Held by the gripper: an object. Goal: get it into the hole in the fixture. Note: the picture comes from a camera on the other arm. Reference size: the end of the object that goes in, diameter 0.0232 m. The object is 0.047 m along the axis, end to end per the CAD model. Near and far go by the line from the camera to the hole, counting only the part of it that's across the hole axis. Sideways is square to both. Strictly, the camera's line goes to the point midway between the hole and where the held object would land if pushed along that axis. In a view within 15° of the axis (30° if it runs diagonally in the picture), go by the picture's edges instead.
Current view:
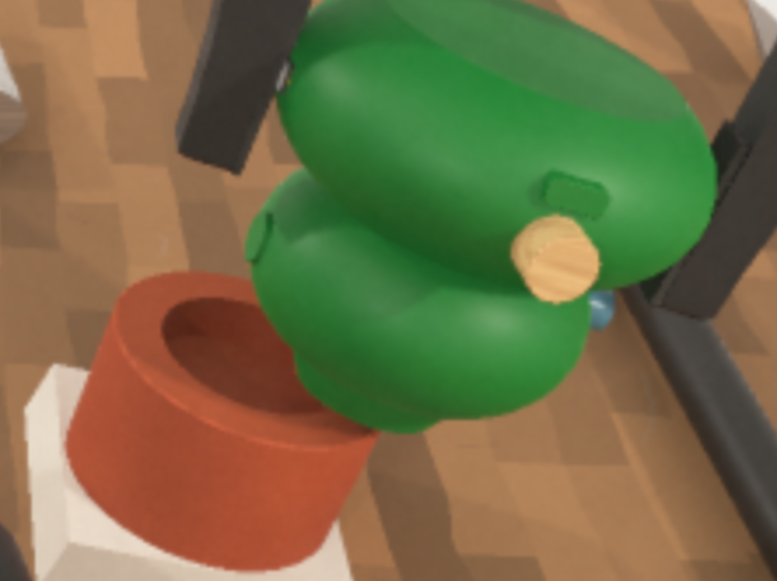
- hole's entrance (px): (253, 354)
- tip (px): (364, 391)
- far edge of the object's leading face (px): (375, 364)
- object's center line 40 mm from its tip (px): (505, 104)
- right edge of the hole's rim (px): (342, 394)
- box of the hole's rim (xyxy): [161, 297, 344, 415]
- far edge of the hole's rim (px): (275, 312)
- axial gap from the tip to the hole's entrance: 2 mm
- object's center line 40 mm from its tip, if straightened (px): (503, 114)
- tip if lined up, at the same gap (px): (260, 339)
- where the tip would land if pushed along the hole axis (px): (357, 406)
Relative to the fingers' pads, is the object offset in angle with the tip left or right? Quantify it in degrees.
0 deg
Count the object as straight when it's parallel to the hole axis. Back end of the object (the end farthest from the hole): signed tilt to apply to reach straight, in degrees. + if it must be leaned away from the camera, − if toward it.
-5°
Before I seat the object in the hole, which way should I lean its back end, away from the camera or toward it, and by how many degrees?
Toward the camera, by 5 degrees.
